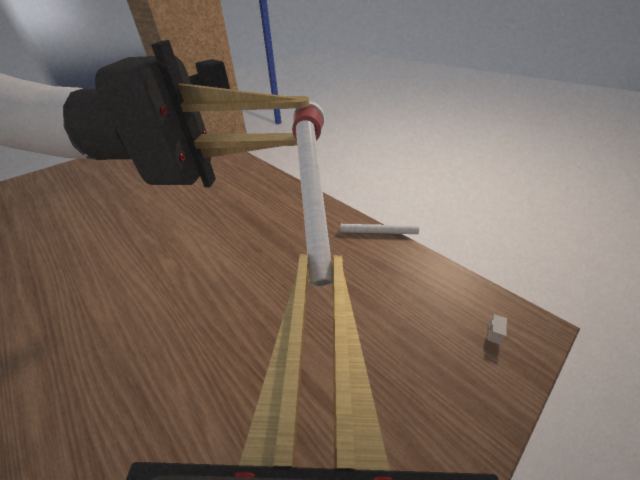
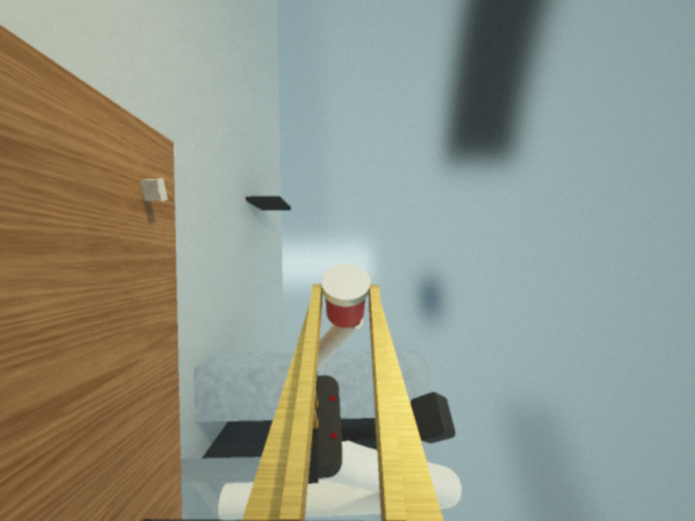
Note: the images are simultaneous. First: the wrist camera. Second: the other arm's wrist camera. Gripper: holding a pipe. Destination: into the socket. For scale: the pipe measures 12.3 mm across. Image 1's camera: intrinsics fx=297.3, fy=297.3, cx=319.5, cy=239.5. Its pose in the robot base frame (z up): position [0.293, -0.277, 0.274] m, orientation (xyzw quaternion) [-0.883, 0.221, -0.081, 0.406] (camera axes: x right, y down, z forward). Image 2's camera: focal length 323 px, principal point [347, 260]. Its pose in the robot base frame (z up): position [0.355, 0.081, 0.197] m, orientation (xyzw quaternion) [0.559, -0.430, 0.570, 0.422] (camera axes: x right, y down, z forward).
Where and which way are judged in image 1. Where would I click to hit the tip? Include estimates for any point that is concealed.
[305, 127]
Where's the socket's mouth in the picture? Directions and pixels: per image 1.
[306, 130]
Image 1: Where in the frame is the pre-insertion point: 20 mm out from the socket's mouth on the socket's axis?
[304, 143]
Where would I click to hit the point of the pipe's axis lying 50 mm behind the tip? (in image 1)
[311, 189]
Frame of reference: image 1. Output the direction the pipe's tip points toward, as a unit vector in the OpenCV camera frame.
[-0.10, -0.90, 0.43]
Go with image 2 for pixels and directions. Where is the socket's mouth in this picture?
[345, 311]
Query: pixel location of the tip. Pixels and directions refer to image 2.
[352, 318]
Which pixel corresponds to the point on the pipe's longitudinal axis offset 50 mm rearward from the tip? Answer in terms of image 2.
[321, 352]
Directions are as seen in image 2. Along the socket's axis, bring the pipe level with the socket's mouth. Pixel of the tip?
[353, 311]
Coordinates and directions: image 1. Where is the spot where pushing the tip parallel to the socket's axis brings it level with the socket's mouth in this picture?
[305, 124]
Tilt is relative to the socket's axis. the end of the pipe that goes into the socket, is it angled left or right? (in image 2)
right
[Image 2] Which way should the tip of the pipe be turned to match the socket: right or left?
Left
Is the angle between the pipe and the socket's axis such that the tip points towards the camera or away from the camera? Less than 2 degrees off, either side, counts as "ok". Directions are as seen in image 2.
towards
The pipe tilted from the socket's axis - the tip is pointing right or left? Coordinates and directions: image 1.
left
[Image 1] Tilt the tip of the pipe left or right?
Right
